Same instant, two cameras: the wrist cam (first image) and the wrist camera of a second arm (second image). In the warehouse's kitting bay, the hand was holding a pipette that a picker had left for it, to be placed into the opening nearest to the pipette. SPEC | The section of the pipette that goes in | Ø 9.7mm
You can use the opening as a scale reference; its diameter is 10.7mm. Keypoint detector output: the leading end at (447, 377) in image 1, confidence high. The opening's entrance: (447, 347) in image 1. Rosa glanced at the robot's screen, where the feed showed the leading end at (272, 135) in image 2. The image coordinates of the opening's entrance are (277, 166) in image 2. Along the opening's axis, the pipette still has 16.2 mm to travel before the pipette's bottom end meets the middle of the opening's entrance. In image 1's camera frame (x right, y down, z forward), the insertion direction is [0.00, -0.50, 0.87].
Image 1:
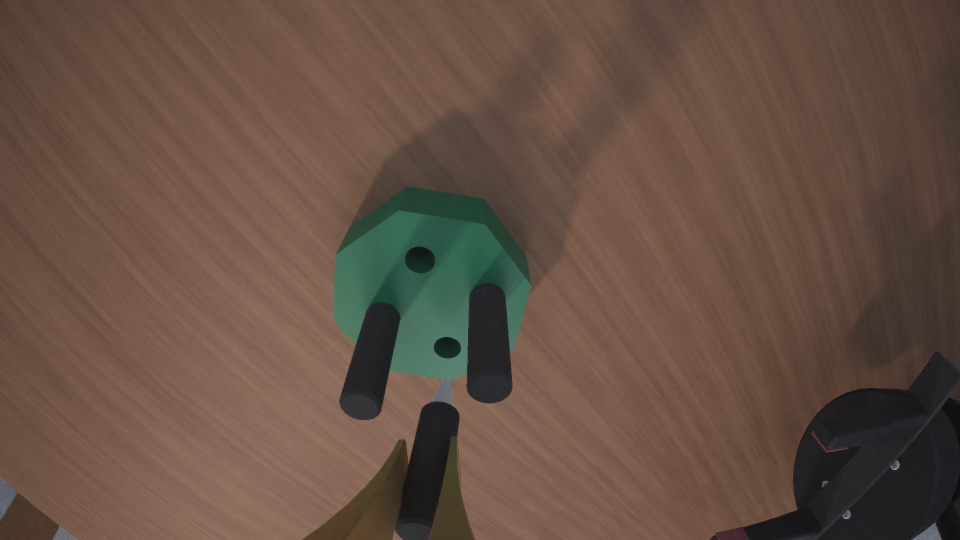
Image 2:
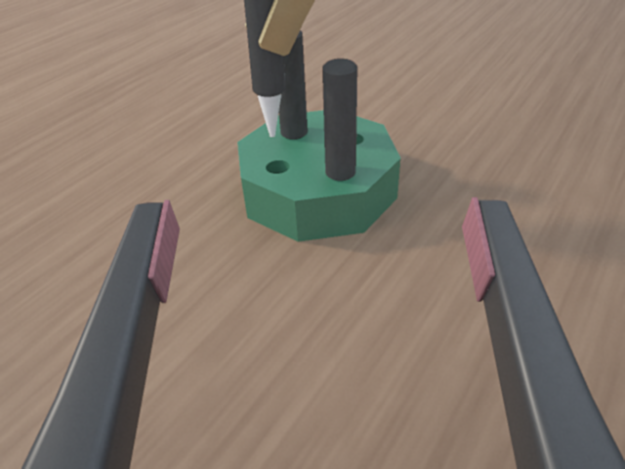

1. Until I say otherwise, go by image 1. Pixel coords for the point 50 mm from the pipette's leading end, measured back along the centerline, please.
(427, 484)
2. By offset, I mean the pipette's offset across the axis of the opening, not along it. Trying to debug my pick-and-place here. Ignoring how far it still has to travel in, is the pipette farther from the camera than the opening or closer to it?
Farther
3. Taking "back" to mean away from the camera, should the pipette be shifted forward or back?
forward
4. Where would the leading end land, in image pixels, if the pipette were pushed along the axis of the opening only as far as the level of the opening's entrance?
(449, 349)
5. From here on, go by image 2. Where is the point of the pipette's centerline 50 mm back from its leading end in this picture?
(262, 9)
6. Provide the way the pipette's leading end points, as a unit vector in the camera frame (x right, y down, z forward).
[0.02, 0.80, 0.60]
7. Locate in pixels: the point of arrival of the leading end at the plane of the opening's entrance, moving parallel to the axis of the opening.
(275, 168)
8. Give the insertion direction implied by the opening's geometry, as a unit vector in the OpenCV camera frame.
[0.04, 0.75, 0.66]
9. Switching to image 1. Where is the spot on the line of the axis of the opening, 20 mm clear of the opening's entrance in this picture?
(444, 382)
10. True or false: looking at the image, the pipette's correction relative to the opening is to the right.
False
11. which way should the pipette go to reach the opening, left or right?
left
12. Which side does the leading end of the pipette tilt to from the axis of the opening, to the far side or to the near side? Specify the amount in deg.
far side, 2°
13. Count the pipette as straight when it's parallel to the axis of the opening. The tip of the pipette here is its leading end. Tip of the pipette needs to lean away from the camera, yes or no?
No
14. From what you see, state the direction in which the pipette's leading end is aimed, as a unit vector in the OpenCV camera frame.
[0.07, -0.46, 0.88]
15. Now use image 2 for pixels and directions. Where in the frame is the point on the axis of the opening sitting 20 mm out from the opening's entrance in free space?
(273, 126)
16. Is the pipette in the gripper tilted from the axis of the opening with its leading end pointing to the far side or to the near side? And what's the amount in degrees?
near side, 4°
